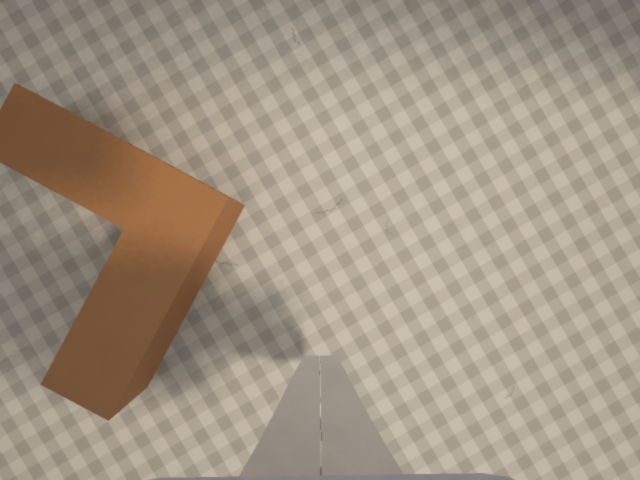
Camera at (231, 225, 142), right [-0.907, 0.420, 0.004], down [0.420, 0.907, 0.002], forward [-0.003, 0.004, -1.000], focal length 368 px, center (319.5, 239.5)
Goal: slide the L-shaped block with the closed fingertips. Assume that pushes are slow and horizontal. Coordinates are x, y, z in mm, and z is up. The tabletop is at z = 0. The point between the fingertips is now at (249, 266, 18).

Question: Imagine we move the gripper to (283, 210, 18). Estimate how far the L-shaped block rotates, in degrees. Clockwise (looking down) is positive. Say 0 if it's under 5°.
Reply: 0
